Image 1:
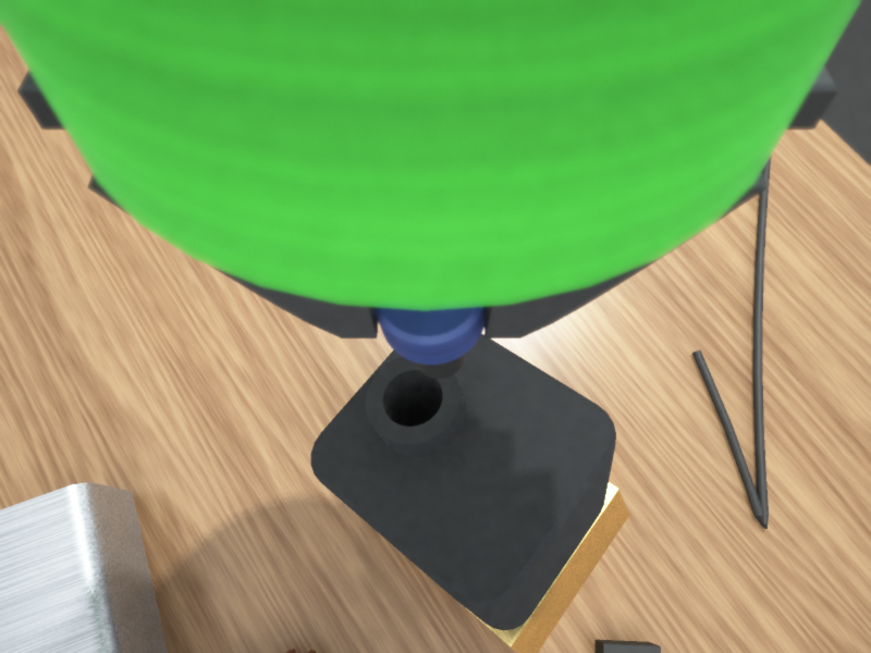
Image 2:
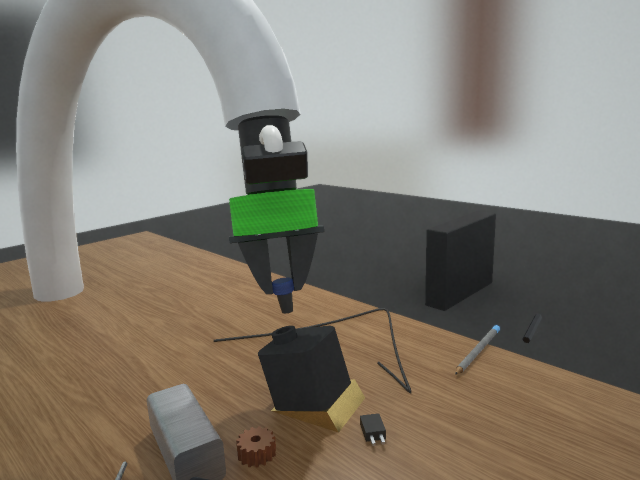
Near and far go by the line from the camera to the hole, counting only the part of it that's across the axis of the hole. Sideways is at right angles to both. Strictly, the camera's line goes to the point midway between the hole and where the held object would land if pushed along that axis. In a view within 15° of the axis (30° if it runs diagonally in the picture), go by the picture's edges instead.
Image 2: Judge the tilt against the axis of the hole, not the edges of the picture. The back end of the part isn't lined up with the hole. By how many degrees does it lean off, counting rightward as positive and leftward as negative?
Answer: +6°
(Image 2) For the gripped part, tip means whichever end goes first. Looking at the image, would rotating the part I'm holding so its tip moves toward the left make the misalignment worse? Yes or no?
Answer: Yes
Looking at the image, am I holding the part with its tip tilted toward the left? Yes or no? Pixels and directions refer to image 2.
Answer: Yes
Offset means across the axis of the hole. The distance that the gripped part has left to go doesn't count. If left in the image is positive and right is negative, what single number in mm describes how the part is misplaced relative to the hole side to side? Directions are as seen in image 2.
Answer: -9.2 mm
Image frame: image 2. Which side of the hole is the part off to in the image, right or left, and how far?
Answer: Right, 9.2 mm
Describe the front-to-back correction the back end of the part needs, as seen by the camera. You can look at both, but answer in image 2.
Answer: Leaning away from the camera
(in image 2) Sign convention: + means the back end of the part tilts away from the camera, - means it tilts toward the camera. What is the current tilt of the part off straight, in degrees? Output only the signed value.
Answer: -5
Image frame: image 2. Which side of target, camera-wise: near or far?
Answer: Far.
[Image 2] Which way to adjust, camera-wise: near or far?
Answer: Near.
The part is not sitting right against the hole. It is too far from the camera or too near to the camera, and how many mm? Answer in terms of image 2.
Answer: Too far from the camera, by 2.8 mm.
